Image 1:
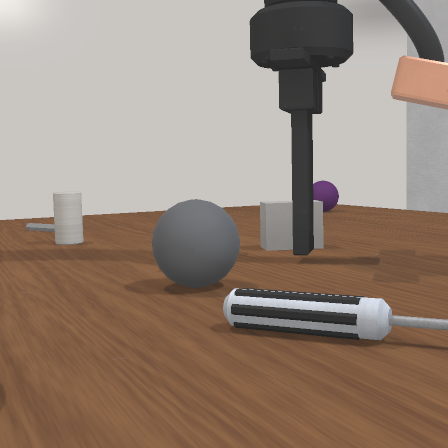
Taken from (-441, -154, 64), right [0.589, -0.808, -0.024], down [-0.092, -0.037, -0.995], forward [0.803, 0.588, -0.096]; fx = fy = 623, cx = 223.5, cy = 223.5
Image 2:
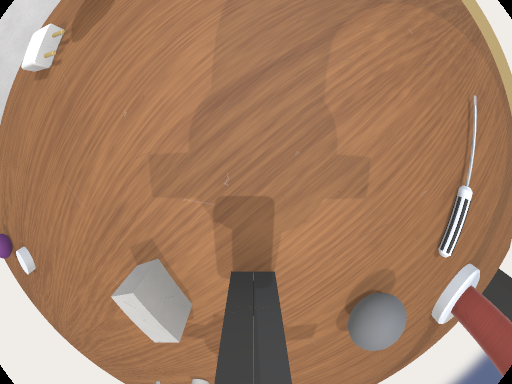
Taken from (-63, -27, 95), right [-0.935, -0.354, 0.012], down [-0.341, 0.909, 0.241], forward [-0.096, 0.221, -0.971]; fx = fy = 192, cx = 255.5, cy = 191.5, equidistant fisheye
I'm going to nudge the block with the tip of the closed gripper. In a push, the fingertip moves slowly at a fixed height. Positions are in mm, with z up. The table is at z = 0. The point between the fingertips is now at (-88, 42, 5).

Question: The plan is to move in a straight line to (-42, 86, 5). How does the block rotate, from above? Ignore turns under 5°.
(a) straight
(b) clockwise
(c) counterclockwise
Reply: b
